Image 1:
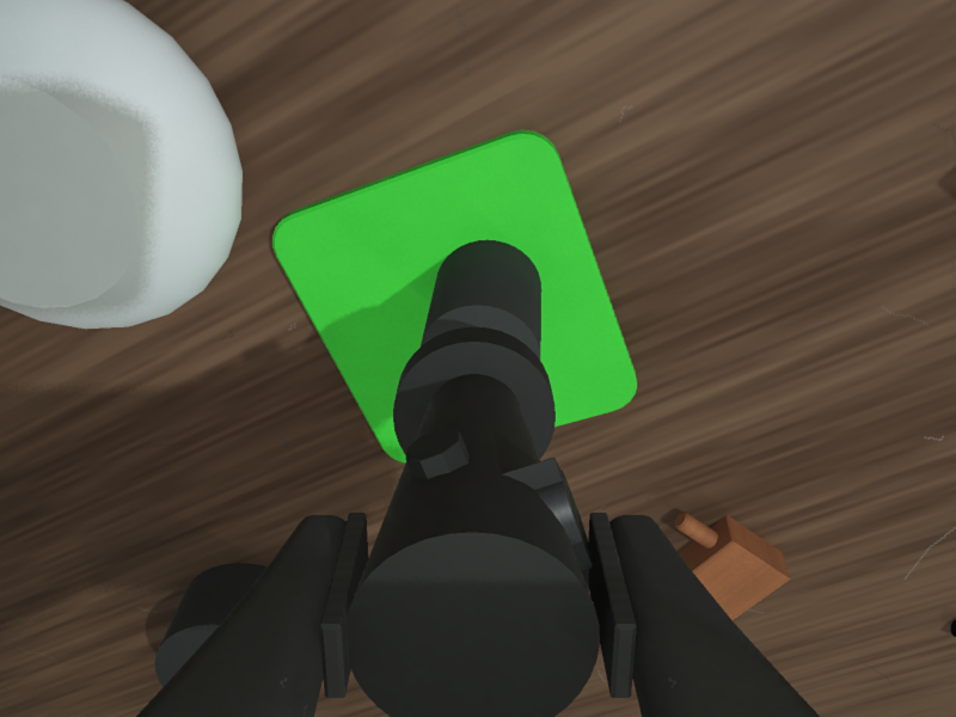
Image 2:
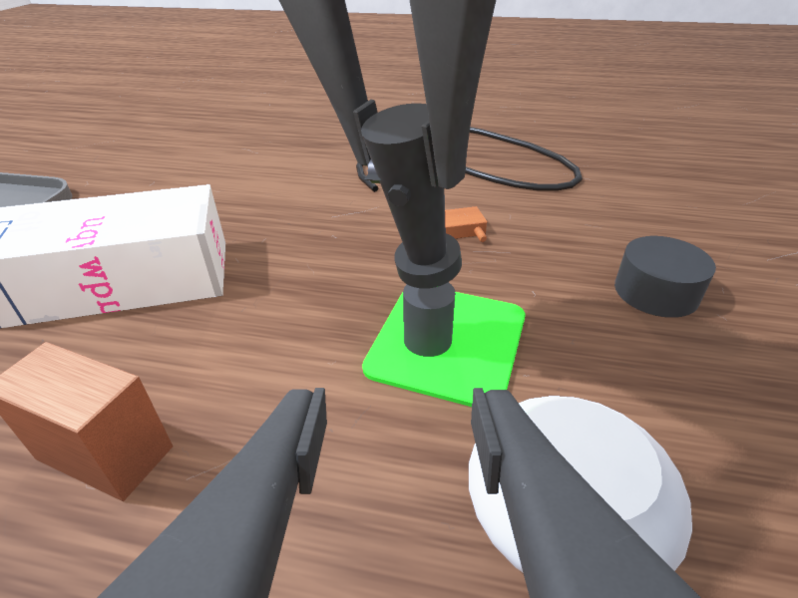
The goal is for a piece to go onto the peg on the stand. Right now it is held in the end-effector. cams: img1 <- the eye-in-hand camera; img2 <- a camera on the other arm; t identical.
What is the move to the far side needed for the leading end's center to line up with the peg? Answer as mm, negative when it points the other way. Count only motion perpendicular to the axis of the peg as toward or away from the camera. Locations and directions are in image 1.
0

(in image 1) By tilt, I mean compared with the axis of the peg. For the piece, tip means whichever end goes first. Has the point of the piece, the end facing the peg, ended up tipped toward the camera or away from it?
Away from it

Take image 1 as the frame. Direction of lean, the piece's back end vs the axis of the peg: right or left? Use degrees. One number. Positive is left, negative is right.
-3

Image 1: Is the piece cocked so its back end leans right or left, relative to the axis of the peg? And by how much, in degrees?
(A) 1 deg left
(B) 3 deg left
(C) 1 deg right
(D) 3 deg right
D
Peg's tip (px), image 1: [479, 358]
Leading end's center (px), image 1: [474, 399]
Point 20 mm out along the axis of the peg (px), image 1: [472, 415]
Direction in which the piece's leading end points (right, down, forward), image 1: [0.00, -0.36, 0.93]
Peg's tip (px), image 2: [429, 292]
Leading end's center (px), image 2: [429, 266]
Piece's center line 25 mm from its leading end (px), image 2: [421, 222]
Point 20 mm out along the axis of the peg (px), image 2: [430, 257]
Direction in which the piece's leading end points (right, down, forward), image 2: [0.19, 0.69, 0.69]
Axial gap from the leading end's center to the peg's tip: 16 mm
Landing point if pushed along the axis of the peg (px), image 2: [428, 292]
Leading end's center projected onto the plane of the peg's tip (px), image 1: [479, 356]
